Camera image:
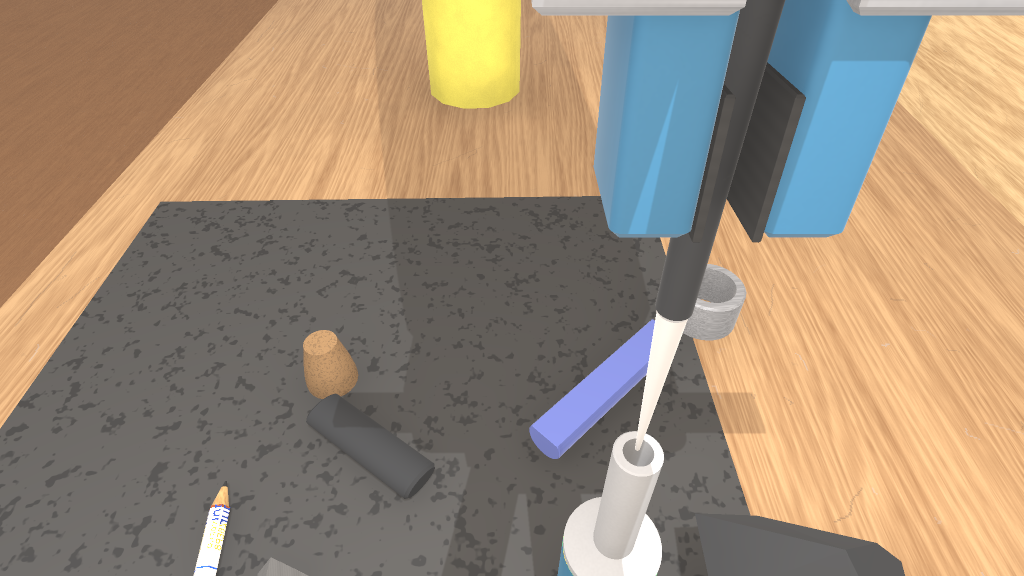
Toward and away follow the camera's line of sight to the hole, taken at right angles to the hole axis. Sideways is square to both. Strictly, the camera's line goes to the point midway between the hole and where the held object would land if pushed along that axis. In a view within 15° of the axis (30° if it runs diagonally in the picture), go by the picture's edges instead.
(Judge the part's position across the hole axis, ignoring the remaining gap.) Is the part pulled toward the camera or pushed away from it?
pushed
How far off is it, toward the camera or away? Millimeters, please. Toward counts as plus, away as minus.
-1 mm
